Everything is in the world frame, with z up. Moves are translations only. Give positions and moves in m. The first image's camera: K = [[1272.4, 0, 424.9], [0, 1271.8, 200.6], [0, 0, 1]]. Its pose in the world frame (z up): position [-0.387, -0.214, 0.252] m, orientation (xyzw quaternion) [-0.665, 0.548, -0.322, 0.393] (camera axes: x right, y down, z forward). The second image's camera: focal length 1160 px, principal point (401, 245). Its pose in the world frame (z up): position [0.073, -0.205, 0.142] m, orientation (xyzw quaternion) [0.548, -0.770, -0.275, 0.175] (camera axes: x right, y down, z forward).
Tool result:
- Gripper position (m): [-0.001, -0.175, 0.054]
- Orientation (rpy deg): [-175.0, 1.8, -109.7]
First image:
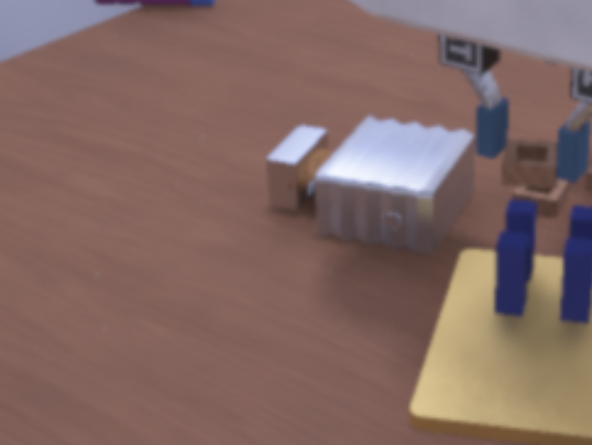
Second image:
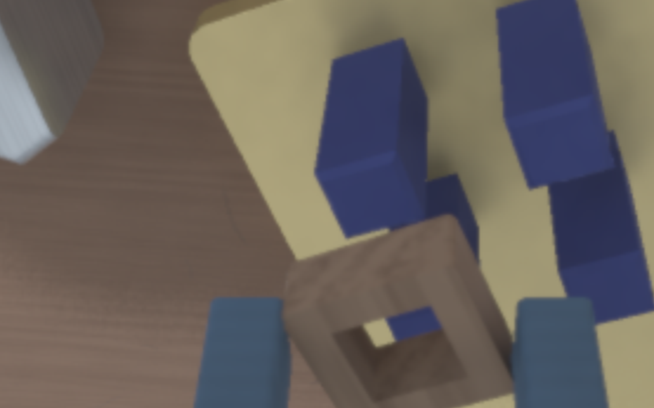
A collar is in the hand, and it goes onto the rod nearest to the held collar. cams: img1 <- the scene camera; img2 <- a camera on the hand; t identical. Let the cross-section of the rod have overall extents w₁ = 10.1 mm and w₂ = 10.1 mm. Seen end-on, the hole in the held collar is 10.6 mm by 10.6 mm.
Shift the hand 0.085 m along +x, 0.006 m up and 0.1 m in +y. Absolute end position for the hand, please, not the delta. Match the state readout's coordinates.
[0.084, -0.075, 0.060]
